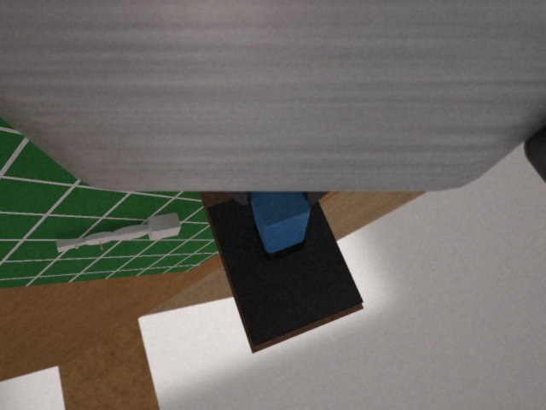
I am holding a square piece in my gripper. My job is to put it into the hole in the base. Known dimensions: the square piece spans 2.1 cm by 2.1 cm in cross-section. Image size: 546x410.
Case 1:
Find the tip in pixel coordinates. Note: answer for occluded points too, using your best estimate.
(279, 229)

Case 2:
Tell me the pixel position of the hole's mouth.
(279, 234)

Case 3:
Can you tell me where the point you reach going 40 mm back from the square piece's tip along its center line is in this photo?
(279, 203)

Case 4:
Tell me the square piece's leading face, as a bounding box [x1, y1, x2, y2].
[256, 208, 302, 252]

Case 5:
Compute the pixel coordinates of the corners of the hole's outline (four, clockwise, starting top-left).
(251, 222), (291, 208), (307, 246), (266, 262)

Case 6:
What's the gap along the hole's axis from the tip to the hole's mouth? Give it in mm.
10.3 mm

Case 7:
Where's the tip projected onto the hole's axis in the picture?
(279, 229)

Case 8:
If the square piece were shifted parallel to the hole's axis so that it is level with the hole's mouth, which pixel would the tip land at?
(279, 235)

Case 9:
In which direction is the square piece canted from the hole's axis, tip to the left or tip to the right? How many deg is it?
0°

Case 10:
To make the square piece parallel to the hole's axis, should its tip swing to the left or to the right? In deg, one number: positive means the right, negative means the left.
0

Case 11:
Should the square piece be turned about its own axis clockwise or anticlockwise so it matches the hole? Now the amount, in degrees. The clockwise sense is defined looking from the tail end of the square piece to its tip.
0°

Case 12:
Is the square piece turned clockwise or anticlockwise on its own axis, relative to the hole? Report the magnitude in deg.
0°

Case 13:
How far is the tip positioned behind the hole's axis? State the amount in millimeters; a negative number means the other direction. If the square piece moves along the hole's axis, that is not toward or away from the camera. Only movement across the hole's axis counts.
-0.4

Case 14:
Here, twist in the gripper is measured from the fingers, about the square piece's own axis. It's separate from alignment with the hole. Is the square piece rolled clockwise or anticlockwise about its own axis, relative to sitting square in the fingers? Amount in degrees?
Anticlockwise, 21°
